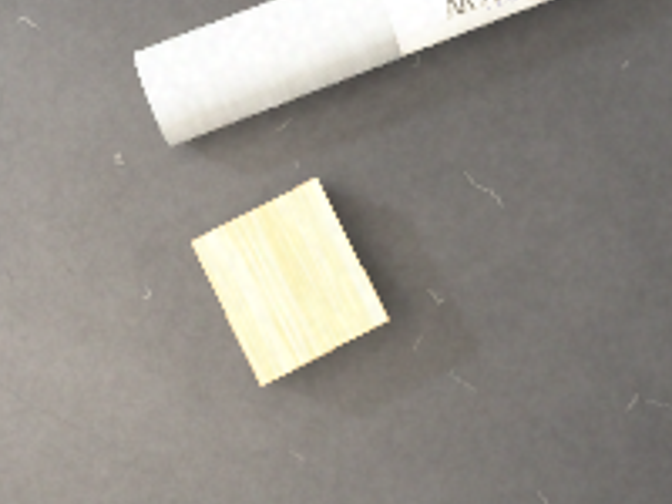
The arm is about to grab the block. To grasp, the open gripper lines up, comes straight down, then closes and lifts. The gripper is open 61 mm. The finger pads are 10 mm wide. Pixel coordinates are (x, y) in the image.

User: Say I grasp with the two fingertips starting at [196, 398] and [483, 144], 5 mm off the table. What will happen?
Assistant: It's held firmly, and lifts cleanly.
